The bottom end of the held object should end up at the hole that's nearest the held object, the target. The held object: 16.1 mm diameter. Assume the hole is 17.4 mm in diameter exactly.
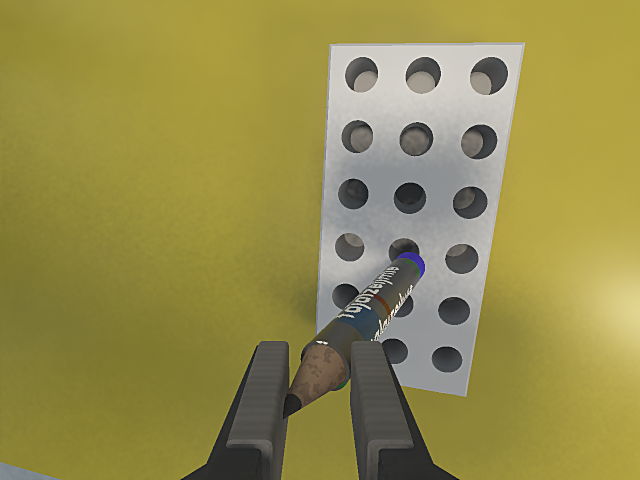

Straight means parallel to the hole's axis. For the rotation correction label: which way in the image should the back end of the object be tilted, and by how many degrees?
Right, 15°
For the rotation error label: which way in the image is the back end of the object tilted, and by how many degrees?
Left, 15°
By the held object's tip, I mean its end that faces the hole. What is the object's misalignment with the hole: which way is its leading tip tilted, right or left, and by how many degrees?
Right, 15 degrees
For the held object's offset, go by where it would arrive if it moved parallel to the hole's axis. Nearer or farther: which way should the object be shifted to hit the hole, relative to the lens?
Nearer
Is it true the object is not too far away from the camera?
No
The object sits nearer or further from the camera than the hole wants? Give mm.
Further, 3.6 mm.
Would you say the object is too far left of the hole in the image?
No
